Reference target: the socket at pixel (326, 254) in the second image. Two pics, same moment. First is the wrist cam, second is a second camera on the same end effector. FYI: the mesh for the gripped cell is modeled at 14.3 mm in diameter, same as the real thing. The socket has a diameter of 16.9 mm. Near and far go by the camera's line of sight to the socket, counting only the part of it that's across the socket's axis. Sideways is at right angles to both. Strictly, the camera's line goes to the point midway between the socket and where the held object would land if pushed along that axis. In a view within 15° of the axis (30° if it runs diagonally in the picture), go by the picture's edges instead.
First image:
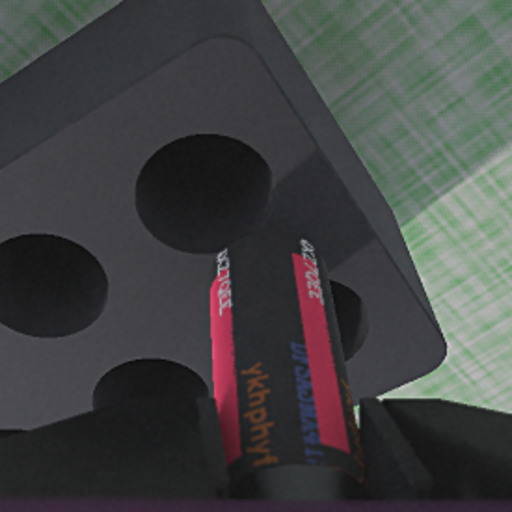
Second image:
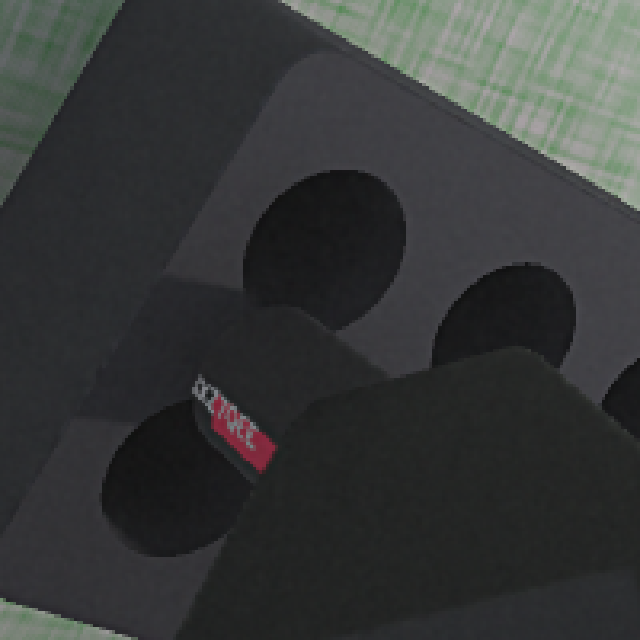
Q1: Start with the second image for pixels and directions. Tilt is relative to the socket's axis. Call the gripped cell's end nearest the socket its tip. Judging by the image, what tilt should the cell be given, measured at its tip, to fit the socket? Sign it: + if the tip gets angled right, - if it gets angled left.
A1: 7°
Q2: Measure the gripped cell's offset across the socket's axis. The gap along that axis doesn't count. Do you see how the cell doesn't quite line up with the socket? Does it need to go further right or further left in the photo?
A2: It needs to go further right.
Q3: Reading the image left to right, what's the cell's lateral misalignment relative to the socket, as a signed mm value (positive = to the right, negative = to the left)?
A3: -12.0 mm
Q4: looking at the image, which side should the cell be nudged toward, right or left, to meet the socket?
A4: right
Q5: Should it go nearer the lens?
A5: Yes
